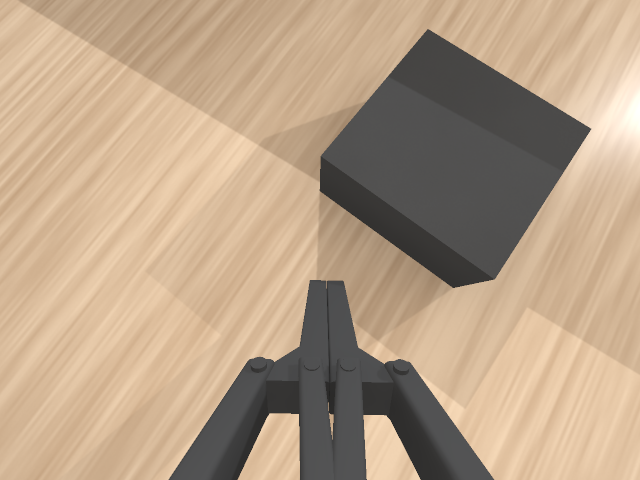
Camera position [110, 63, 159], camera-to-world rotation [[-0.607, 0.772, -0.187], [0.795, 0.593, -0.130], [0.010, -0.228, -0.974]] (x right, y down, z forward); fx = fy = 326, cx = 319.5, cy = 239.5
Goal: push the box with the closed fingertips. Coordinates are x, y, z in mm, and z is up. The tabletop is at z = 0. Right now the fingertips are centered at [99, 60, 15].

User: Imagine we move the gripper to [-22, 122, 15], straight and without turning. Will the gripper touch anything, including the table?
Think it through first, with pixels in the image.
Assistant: Path of the gripper's tip: [326, 293] to [580, 168]
Height above the table: 15 mm to 15 mm
After 37 mm, a finger hits the box at [418, 244].
Answer: Yes

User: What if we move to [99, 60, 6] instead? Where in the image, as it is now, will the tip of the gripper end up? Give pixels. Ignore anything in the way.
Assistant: [325, 294]

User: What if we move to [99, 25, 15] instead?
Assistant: [264, 245]
